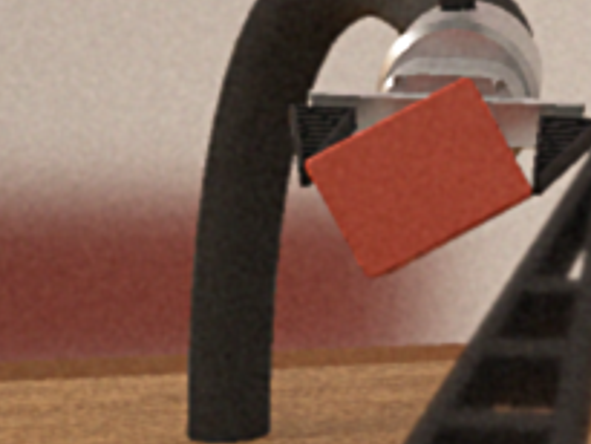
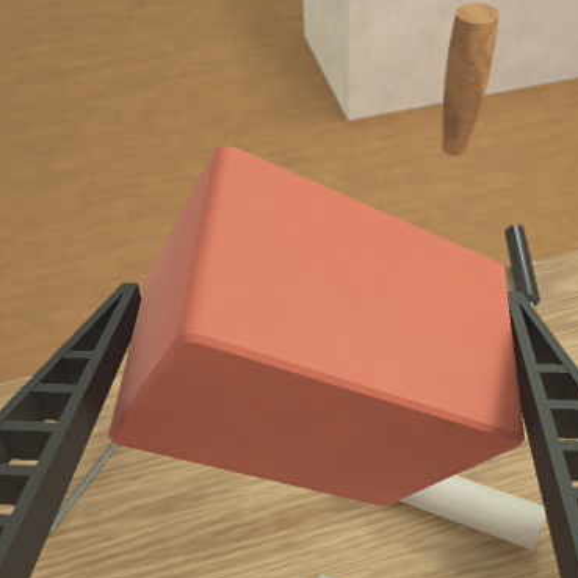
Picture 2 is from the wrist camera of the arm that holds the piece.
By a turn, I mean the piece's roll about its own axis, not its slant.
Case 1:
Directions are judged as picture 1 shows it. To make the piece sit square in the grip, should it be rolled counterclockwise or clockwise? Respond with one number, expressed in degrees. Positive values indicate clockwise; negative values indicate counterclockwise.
30.5
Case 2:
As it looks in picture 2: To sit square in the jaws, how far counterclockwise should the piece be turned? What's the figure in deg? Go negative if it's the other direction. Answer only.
30.5
